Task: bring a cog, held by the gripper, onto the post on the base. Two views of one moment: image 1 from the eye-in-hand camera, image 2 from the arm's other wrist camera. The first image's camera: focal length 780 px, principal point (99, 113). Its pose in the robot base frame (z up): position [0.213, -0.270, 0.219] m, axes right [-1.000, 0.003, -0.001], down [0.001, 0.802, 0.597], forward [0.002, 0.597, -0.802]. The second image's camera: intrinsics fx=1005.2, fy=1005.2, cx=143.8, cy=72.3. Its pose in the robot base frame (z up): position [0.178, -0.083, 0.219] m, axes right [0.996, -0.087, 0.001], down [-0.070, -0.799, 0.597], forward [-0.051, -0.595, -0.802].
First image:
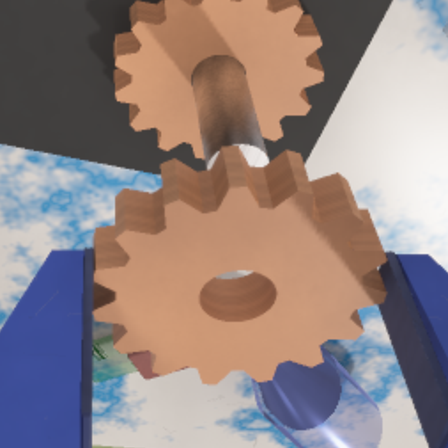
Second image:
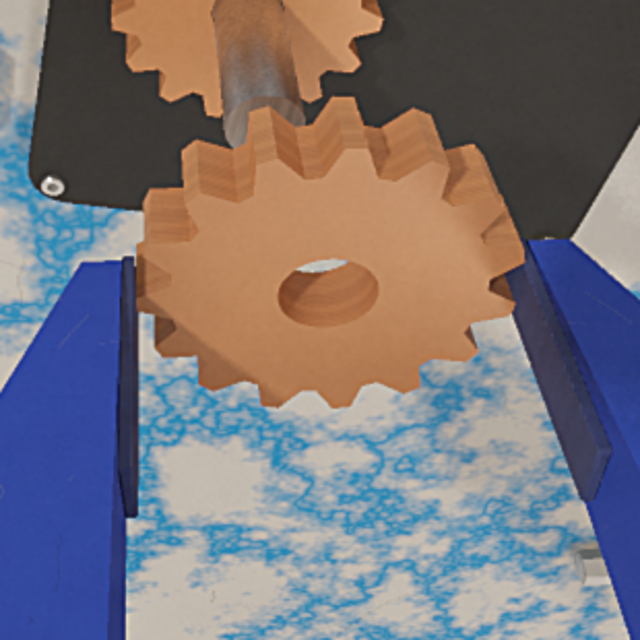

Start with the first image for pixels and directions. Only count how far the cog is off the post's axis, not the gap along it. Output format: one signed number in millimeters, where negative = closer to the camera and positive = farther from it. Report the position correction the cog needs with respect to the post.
1.5

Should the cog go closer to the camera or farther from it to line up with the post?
Farther

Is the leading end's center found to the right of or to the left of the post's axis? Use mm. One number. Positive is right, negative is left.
-4.2

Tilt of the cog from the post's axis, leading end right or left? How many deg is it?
0.1° right

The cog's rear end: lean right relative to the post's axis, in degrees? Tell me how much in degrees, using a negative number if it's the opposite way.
-0.1
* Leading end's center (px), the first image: (230, 254)
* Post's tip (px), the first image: (238, 168)
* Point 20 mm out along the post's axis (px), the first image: (255, 248)
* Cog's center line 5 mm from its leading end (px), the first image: (234, 277)
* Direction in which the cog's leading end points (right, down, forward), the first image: [0.00, -0.60, 0.80]
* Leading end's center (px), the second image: (317, 239)
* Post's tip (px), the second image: (265, 127)
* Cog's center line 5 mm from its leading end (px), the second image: (323, 269)
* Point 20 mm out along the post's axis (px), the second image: (280, 229)
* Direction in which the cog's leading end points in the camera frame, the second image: [0.00, -0.60, 0.80]
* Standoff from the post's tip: 21.7 mm
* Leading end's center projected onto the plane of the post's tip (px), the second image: (296, 128)
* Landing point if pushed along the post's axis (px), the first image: (214, 166)

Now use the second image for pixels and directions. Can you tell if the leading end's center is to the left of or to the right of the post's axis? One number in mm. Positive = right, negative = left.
4.3
